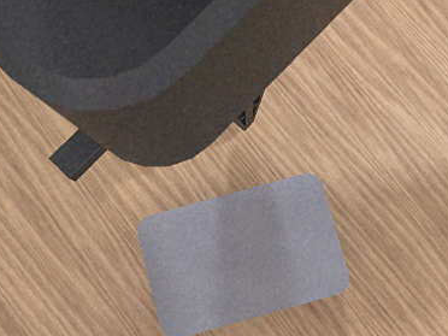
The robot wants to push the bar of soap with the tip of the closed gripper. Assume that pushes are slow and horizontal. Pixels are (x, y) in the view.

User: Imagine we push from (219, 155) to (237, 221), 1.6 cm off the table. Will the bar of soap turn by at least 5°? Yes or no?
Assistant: No
